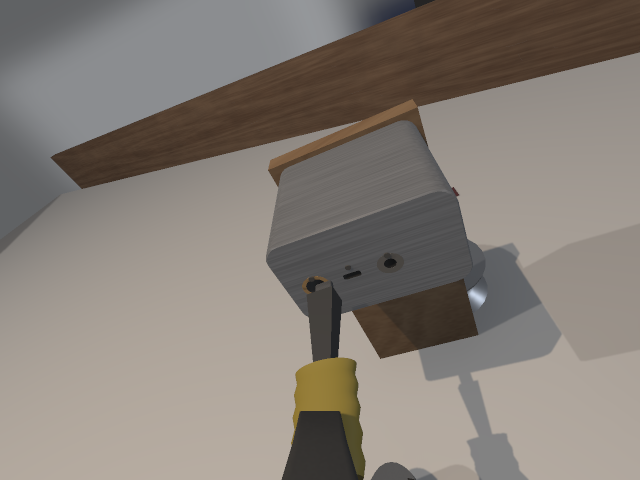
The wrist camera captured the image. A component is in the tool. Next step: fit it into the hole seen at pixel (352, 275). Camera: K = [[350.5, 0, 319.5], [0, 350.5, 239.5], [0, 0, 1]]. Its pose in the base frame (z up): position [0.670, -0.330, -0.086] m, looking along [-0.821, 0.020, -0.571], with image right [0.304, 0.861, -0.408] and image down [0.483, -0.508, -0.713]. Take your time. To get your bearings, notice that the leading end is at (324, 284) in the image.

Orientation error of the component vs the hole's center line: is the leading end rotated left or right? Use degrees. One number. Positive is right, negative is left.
0
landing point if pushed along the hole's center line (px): (324, 272)
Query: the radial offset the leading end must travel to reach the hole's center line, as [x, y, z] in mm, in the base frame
[2.7, 7.6, -5.0]
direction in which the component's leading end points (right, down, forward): [0.00, -0.62, 0.78]
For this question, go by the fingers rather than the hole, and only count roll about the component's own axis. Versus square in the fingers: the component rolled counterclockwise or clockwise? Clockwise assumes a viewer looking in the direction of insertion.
counterclockwise
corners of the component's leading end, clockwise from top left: (314, 285), (331, 279), (333, 283), (317, 289)
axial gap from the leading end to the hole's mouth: 5.5 mm
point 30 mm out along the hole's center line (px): (360, 353)
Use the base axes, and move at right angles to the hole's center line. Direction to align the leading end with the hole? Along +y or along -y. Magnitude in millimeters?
+y, 7.6 mm
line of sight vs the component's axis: 46 degrees
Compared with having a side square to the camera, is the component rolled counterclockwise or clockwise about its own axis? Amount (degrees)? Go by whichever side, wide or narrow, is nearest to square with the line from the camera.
counterclockwise, 25 degrees
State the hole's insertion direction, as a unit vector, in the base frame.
[-0.94, 0.33, 0.00]
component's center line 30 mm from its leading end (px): (325, 370)
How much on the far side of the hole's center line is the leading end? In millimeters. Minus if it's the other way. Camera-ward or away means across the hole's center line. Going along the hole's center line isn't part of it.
-2.0
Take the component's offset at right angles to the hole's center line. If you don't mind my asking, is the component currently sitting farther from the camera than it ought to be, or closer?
closer
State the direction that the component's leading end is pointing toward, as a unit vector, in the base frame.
[-0.94, 0.33, 0.00]
